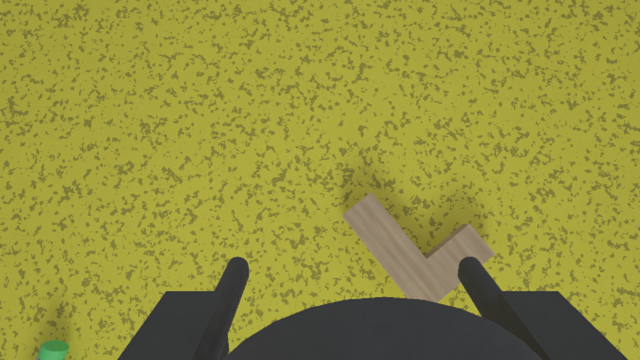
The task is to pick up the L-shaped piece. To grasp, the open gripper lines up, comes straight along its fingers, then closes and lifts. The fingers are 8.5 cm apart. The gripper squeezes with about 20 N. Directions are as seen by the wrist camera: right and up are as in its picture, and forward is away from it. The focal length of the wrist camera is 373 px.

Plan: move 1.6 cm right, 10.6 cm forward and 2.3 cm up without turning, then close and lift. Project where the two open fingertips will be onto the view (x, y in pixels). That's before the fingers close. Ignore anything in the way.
[301, 199] and [424, 199]

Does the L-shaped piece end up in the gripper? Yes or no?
No

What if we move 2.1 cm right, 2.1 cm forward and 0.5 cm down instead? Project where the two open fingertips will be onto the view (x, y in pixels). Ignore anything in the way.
[303, 268] and [487, 268]

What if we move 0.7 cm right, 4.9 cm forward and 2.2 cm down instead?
[278, 288] and [436, 288]
